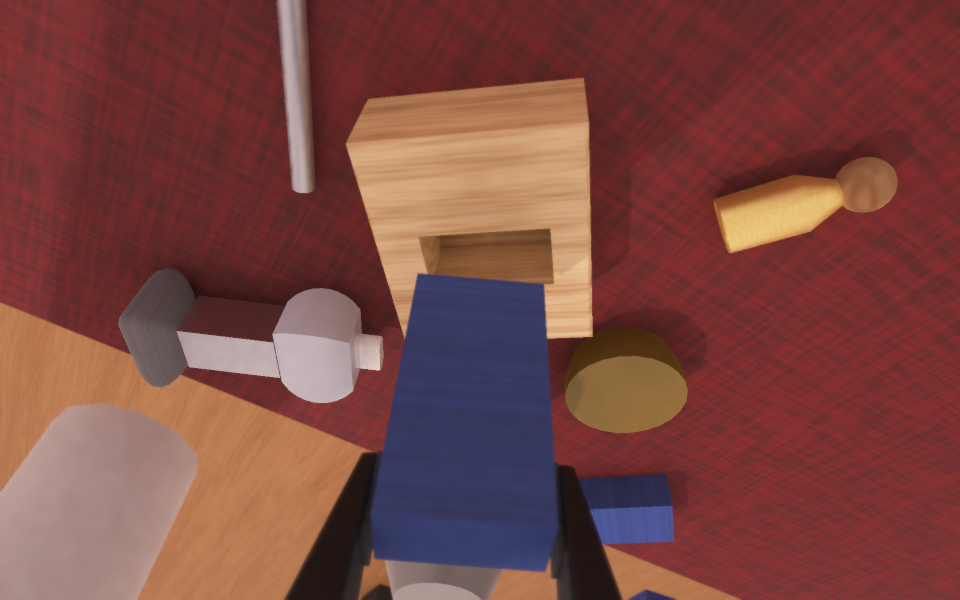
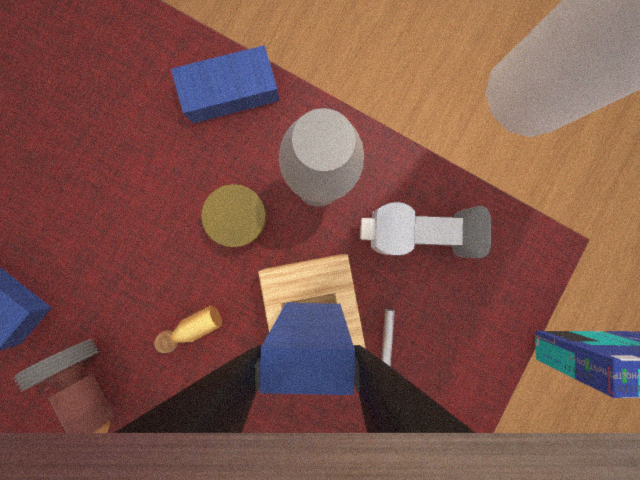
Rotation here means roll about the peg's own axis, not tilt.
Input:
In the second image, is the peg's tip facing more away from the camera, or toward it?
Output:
away
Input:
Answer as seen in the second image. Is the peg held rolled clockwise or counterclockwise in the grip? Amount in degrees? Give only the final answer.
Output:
1° clockwise
